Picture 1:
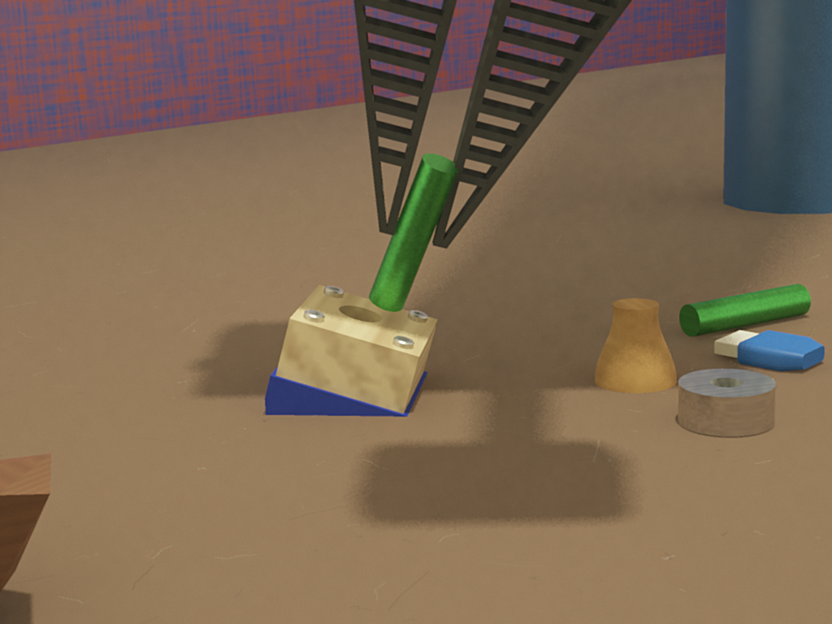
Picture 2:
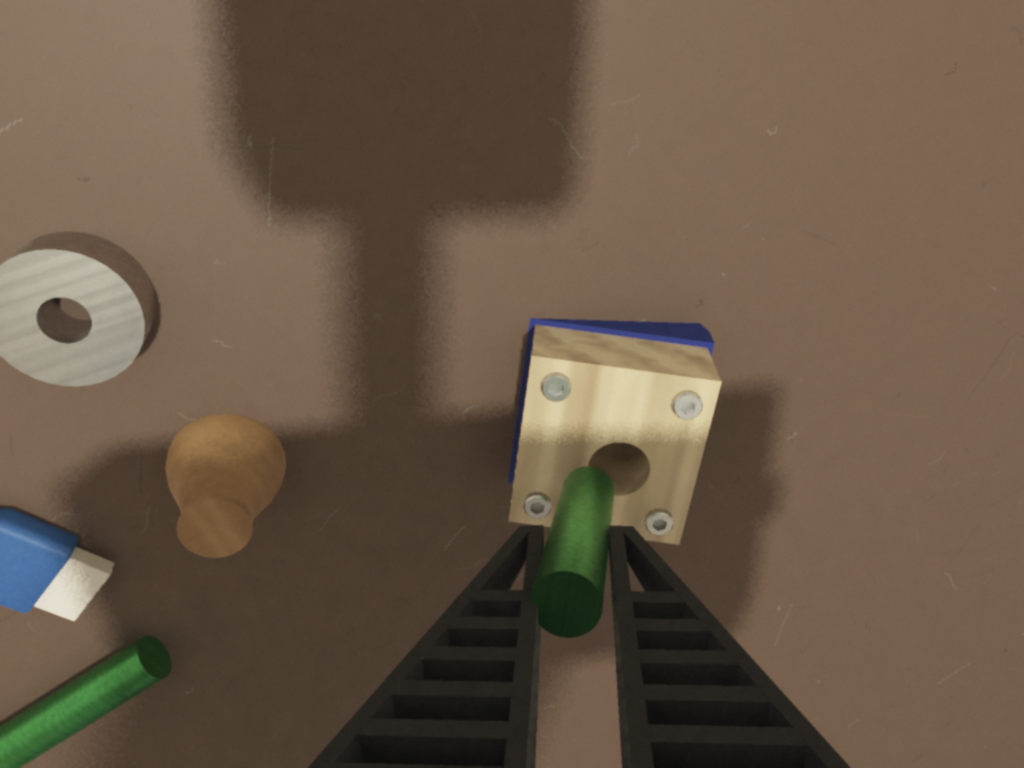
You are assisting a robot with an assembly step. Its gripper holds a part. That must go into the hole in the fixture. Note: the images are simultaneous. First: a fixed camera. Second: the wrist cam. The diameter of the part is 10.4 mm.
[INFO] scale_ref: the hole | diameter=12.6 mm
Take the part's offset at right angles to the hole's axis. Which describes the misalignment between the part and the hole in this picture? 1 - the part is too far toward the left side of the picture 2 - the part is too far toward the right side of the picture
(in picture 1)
2

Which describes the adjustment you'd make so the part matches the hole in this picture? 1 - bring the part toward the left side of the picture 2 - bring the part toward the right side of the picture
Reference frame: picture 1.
1

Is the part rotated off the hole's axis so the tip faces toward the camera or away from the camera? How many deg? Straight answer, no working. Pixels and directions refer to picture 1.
Away, 12°

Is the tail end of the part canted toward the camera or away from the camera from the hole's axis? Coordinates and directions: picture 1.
Toward

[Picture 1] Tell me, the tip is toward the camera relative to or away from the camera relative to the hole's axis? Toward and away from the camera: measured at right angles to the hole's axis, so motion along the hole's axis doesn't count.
Away

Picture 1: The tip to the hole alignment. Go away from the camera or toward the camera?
Toward

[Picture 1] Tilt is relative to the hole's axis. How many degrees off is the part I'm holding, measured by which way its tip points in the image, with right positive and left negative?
-6°

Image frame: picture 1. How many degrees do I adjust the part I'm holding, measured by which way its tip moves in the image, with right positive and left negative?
6°
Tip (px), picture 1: (386,301)
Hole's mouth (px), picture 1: (360,313)
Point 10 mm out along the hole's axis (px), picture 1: (368,281)
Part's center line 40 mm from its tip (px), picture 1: (433,180)
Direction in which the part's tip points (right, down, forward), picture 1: [-0.33, 0.82, 0.47]
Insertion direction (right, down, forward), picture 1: [-0.25, 0.93, 0.28]
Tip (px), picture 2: (588,491)
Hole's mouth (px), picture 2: (618,469)
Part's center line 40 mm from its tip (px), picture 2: (569,586)
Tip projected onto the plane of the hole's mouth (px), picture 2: (587,478)
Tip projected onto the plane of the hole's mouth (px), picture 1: (382,316)

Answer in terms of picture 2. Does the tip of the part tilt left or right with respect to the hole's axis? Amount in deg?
Right, 4°

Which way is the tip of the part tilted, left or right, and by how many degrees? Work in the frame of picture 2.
Right, 4 degrees
